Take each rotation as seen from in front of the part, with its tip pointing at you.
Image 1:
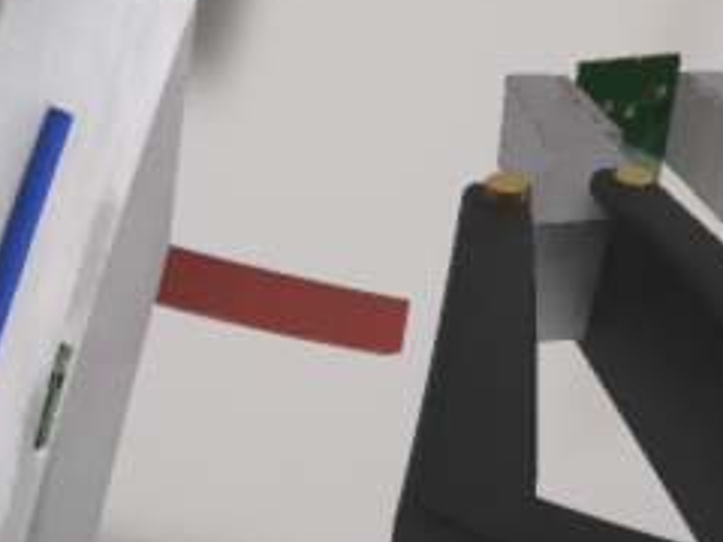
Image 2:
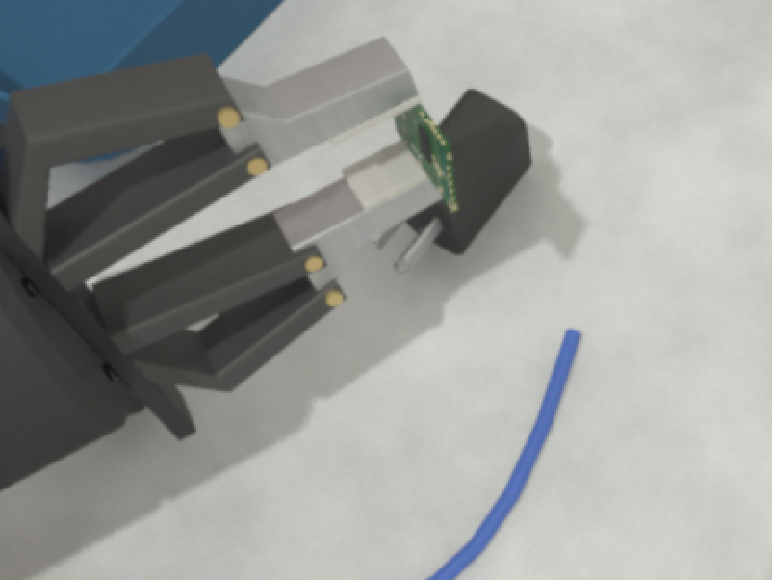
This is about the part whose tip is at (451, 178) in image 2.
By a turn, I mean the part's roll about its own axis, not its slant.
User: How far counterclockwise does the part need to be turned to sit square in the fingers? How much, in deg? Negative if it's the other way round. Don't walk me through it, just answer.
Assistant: 11.5
